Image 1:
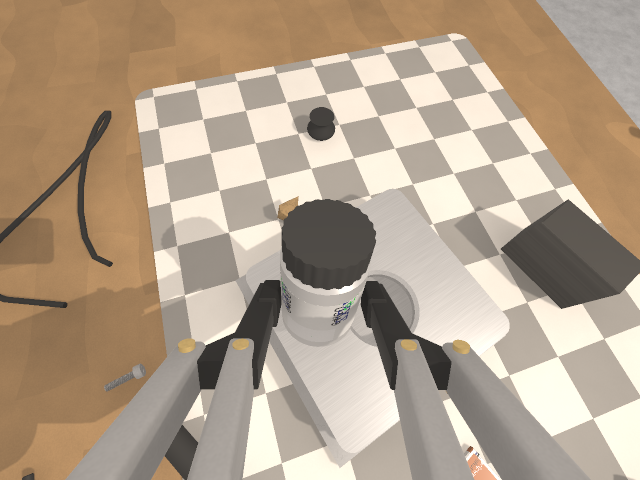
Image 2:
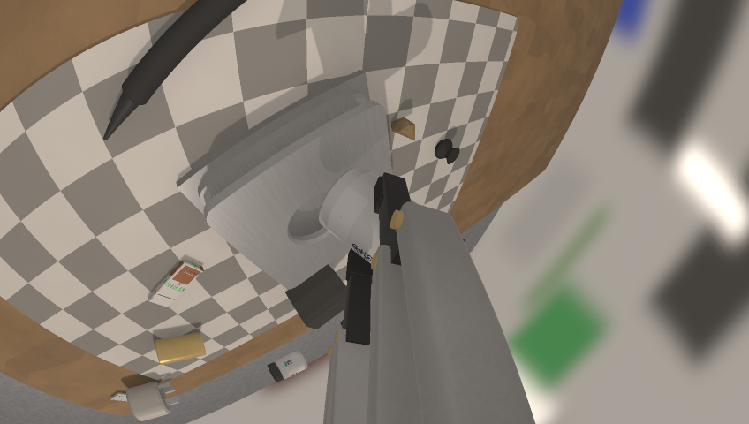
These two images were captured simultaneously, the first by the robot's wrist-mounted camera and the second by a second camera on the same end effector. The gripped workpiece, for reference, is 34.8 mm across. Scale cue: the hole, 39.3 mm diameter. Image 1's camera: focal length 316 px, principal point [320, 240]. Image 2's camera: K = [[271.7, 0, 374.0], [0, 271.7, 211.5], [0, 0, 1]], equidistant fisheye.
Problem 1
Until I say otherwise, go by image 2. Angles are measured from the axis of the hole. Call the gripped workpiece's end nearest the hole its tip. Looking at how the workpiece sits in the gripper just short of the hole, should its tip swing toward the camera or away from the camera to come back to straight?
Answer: Its tip should swing 13° away from the camera.
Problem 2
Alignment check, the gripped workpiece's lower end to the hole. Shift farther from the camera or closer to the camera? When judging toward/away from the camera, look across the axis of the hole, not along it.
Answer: Farther
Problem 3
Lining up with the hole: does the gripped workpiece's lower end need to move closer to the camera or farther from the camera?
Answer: Farther
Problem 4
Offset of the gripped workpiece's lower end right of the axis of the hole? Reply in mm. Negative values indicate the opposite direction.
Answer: +18
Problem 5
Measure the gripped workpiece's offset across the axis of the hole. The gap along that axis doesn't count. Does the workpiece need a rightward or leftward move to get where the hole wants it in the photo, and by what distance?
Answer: Leftward, 18 mm
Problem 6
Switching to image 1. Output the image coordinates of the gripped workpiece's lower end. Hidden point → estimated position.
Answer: [317, 313]
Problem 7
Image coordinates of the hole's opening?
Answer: [381, 307]
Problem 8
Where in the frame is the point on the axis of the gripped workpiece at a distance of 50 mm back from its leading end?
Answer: [326, 249]
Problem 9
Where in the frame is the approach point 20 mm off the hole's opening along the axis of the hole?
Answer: [389, 299]
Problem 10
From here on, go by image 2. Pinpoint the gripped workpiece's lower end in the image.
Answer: [340, 194]
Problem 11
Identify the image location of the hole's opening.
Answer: [318, 220]
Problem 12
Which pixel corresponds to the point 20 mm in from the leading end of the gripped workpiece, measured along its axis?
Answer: [372, 218]
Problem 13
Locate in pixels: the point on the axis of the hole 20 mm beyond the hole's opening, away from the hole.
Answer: [335, 242]
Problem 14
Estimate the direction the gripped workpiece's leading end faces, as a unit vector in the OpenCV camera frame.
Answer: [-0.79, -0.57, 0.24]
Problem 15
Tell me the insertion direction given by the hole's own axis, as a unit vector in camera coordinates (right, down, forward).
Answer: [-0.61, -0.63, 0.48]
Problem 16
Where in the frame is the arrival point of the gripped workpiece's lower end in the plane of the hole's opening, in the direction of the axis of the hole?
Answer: [320, 172]
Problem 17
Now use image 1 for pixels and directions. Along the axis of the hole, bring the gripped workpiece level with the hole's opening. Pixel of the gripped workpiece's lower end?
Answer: [316, 320]
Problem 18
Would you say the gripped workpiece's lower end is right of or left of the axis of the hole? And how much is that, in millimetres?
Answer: Left, 36 mm
